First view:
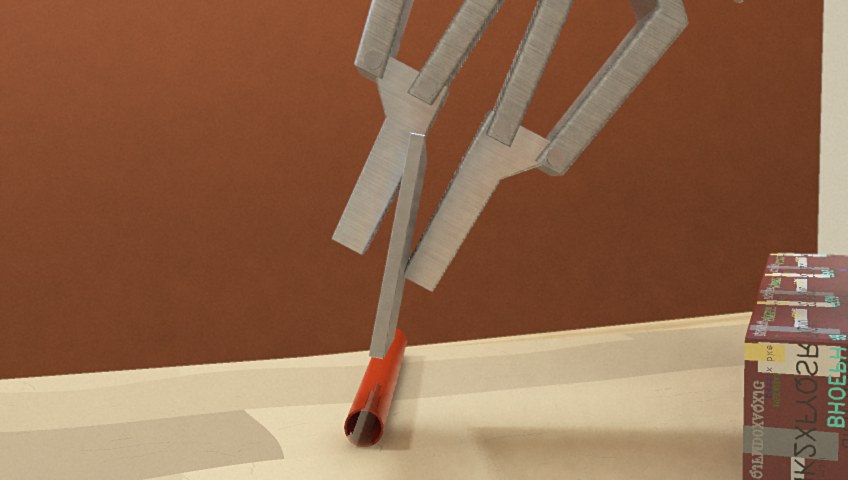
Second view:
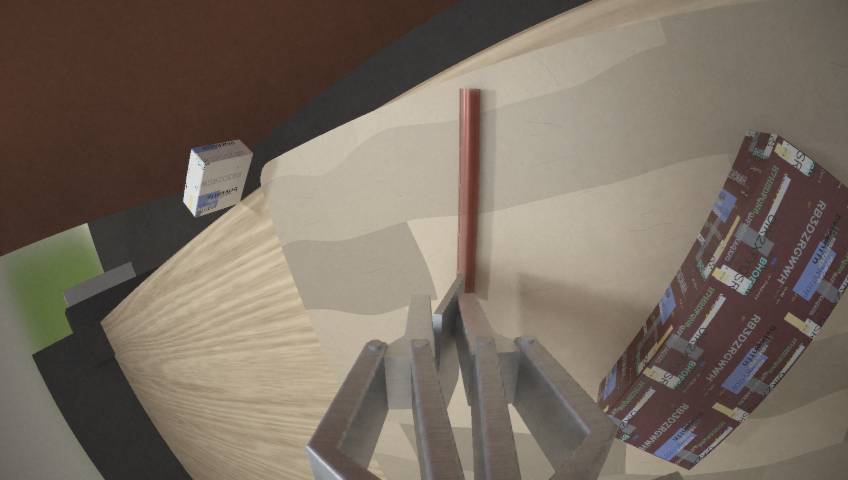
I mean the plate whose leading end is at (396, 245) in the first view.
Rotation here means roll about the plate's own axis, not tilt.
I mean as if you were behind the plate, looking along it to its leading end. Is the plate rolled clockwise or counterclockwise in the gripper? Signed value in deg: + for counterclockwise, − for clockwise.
-17.3
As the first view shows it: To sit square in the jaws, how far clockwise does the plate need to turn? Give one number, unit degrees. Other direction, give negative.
17.3
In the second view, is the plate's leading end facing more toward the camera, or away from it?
Away
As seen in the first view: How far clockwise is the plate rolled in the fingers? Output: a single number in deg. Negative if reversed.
-17.3
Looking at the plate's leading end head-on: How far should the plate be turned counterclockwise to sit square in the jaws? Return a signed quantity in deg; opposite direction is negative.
-17.3
